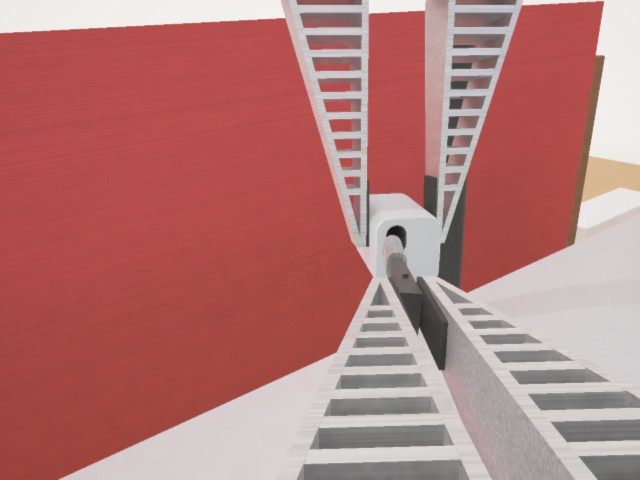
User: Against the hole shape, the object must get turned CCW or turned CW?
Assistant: CCW
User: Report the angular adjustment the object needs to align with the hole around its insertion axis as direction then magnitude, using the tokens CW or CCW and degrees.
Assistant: CCW 4
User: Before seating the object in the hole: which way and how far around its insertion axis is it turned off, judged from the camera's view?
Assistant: clockwise 4°
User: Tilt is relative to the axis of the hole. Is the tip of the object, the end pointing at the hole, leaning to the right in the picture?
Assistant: Yes
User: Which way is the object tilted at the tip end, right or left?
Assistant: Right
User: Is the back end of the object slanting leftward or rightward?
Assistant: It slants leftward.
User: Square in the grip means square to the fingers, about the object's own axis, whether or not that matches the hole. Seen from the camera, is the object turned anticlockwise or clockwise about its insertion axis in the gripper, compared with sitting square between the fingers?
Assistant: Clockwise
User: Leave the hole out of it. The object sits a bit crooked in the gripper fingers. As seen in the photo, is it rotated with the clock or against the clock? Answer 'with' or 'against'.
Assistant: with
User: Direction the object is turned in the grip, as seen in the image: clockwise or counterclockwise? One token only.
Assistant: clockwise
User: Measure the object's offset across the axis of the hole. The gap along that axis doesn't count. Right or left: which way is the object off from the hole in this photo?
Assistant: It's off to the left.
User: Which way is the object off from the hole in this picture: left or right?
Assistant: left
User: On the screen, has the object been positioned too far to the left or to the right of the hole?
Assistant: It has been positioned too far to the left.
